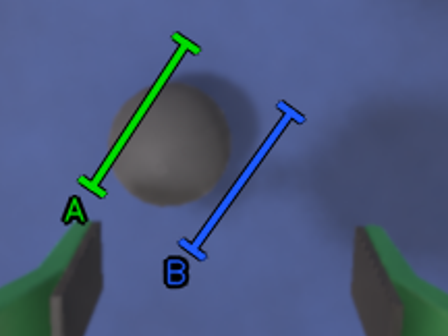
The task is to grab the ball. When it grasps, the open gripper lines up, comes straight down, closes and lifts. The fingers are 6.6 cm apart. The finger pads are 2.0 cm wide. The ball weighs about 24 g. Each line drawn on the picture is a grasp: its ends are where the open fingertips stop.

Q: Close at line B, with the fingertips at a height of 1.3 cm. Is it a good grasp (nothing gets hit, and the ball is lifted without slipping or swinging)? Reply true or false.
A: false
